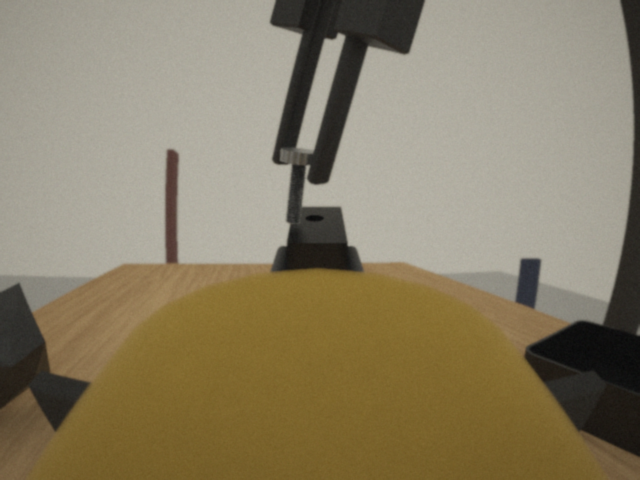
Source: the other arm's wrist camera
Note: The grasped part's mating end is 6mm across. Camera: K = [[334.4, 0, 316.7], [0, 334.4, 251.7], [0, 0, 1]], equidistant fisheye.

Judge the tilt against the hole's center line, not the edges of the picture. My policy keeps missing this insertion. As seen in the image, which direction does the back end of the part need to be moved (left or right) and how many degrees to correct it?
Left, 7 degrees
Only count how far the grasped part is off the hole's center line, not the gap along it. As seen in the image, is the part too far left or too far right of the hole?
Too far left
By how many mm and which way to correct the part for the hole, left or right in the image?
8.5 mm right
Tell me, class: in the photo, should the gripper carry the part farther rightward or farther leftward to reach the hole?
It should carry it farther rightward.
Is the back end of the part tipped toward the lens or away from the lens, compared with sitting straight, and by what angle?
Away from the lens, 4°
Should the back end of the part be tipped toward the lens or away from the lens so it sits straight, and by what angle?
Toward the lens, 4°
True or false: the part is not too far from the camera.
True
